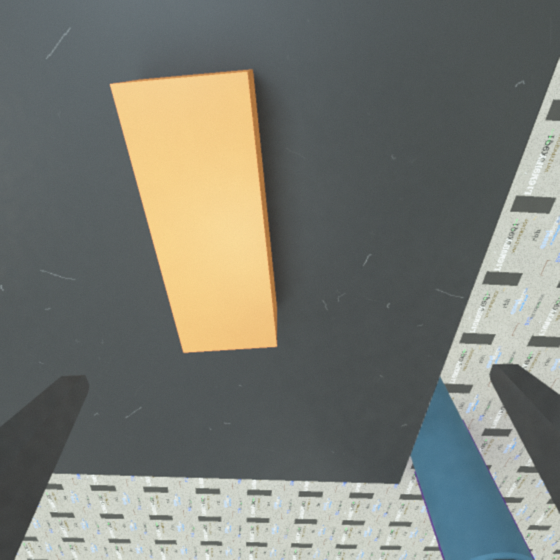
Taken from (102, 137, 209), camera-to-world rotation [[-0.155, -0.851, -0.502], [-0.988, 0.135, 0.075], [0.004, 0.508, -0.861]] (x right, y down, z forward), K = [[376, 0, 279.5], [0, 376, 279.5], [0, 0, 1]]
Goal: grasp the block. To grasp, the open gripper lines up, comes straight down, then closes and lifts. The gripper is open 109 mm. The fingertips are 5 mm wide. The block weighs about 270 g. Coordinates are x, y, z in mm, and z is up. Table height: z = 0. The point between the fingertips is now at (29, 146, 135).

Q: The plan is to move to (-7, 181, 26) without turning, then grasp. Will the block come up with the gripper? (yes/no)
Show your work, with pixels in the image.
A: Open fingertips: (137, 293) and (327, 287)
Their height above the table: 26 mm
Way in: clear.
The fingers overlap it by 11 mm from their tips.
Width at the pads: 56 mm
Once gripped, the pads press on it about 5° from head-on.
Weight: about 270 g
Center of mass: (214, 225), 37 mm horizontally from the middle of where it's gripped
The pads can hold that.
Answer: yes
